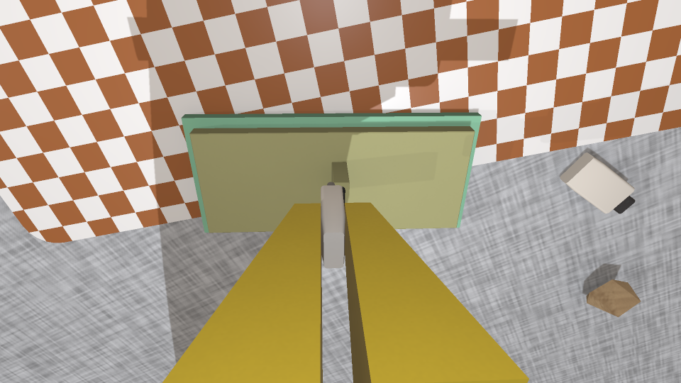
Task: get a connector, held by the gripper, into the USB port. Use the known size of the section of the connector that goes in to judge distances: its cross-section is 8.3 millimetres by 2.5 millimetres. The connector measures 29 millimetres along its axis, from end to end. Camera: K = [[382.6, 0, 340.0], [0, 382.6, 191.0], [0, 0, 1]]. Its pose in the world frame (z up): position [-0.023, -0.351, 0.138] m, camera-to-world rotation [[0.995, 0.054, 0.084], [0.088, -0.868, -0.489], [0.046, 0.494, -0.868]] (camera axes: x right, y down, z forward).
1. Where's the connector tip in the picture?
(331, 193)

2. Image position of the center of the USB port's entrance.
(341, 197)

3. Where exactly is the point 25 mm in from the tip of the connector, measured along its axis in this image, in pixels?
(333, 241)

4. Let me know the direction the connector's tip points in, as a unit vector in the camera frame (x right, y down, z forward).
[-0.05, -0.49, 0.87]

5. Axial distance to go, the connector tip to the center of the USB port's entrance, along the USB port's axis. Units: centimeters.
0.78 cm

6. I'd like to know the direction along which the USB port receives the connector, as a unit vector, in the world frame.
[0.00, 0.00, -1.00]

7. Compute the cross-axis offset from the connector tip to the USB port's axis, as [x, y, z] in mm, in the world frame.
[4.1, -5.9, 0.0]

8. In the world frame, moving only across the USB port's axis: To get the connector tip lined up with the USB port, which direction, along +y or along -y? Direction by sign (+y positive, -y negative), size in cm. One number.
-0.59

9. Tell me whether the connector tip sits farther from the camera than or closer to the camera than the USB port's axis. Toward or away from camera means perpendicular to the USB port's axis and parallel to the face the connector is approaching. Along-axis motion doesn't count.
closer

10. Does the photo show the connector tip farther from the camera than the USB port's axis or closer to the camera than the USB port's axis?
closer

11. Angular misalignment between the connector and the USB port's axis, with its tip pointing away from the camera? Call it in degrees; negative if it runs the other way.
0.0

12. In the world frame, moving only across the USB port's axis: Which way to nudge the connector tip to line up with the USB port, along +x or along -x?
+x

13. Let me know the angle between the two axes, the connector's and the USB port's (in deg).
0.0 degrees
